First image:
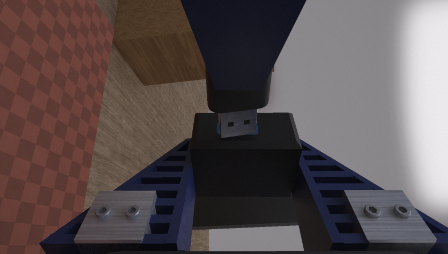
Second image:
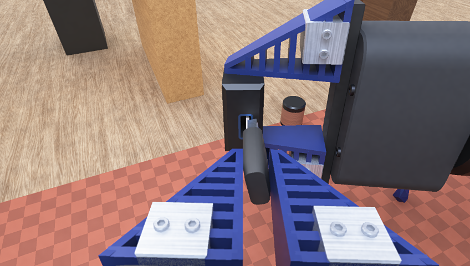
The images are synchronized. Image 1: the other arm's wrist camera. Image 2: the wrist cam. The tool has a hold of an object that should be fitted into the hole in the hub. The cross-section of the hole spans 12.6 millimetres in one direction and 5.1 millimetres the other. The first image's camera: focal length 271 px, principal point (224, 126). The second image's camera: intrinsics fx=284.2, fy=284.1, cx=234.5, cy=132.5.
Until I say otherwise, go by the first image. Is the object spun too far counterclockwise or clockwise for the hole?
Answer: Counterclockwise

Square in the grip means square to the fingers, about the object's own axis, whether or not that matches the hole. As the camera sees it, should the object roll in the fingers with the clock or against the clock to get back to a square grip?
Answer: with the clock

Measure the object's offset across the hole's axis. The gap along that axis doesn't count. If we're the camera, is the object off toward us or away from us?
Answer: toward us

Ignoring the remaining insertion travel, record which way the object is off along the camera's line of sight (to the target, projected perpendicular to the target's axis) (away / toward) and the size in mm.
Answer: Toward, 4.1 mm
